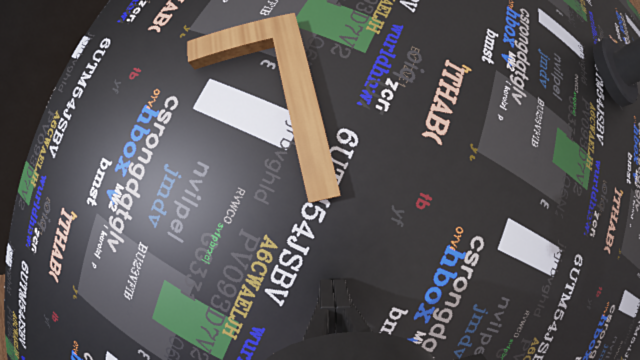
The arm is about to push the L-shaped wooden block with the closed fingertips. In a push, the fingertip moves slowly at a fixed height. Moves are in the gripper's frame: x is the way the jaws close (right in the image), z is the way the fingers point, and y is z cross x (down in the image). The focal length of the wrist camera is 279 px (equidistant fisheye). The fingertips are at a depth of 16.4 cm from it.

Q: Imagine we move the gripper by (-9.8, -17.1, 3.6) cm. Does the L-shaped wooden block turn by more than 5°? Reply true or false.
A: true

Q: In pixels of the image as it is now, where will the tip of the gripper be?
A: (200, 42)
